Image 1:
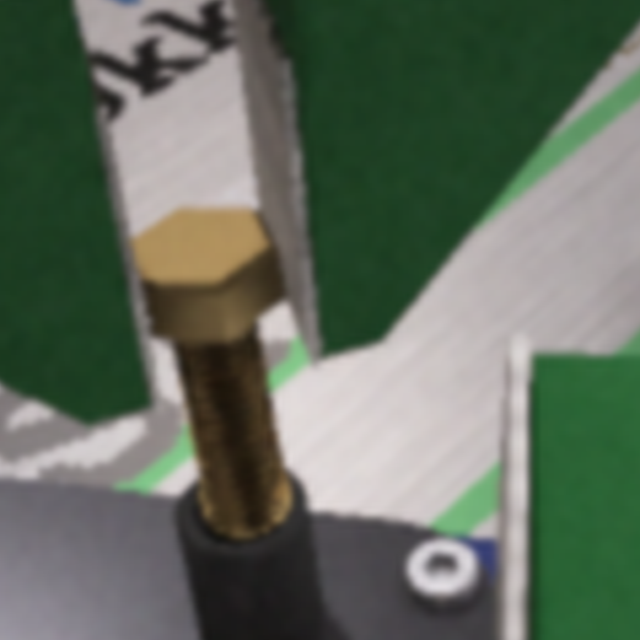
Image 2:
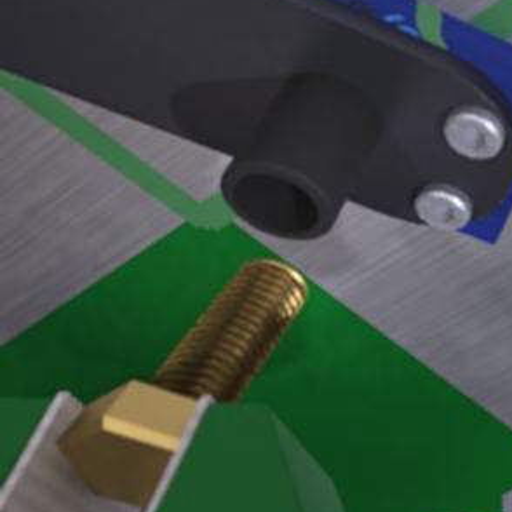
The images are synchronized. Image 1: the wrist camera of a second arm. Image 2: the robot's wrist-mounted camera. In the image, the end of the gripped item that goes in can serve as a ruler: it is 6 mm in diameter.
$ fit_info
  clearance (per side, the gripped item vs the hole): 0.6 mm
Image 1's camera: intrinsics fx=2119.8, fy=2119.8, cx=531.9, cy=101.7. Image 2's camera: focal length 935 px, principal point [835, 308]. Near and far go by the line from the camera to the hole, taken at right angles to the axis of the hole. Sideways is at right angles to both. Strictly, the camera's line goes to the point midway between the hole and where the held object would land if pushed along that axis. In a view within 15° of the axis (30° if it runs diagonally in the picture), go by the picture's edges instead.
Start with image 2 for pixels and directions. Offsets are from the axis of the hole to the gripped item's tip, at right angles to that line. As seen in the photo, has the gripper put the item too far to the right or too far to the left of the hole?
It has put it too far to the right.
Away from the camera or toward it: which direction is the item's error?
Away from the camera.
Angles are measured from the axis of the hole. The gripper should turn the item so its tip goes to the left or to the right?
So the tip goes to the left.
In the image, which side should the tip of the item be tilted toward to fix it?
Left
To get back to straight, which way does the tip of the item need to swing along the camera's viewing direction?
Toward the camera
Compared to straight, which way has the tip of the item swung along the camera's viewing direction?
Away from the camera
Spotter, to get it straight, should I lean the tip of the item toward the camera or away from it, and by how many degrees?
Toward the camera, 7°
